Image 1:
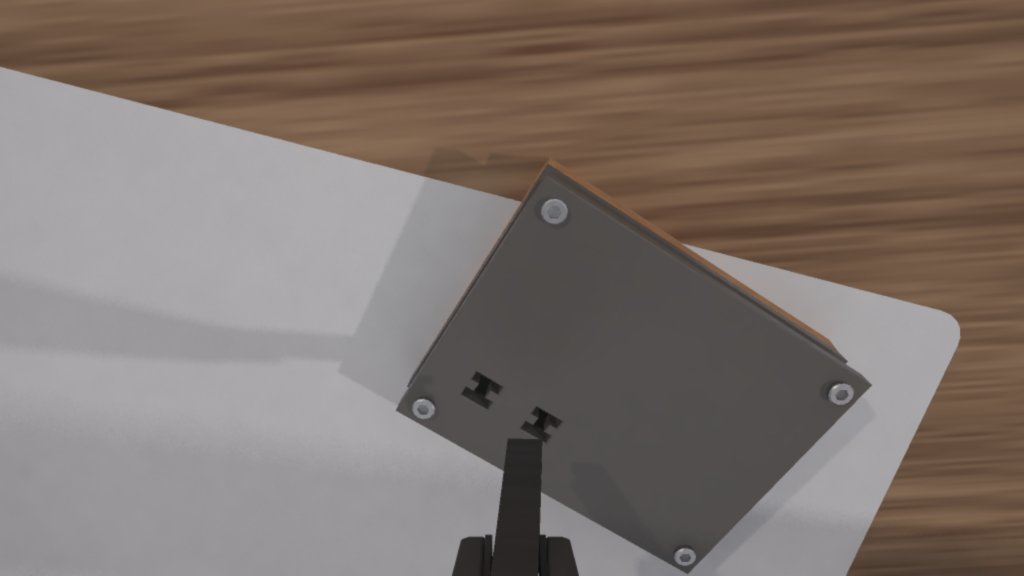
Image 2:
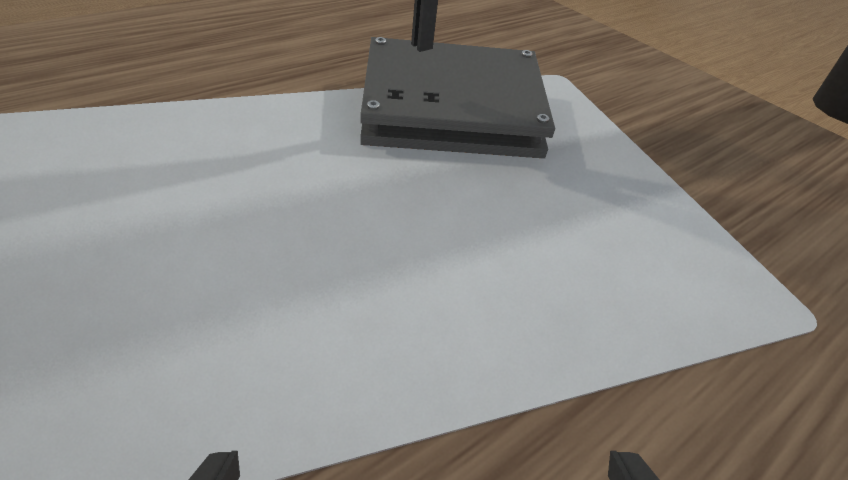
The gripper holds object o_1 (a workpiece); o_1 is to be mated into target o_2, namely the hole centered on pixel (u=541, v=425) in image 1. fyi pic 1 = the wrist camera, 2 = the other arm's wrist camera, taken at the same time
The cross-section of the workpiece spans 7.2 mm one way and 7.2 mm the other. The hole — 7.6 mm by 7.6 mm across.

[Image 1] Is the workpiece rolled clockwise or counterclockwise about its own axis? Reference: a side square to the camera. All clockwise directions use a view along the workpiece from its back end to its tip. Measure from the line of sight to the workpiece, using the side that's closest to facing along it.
counterclockwise
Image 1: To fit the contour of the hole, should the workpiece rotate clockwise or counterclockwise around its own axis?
clockwise
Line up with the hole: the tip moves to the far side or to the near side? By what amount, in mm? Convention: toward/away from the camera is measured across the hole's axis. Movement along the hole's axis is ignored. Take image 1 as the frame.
far side, 7.5 mm
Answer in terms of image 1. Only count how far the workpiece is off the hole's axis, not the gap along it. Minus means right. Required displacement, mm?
-3.3 mm
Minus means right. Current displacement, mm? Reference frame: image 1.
3.3 mm
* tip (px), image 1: (524, 453)
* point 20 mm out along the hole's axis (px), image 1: (539, 476)
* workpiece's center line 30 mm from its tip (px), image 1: (516, 563)
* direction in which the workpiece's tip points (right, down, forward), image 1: [0.06, -0.34, 0.94]
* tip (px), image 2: (421, 46)
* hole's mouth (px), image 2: (431, 96)
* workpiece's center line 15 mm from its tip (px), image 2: (424, 14)
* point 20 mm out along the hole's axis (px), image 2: (435, 58)
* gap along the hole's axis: 22.6 mm
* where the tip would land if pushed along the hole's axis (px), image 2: (417, 90)
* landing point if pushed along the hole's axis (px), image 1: (529, 398)
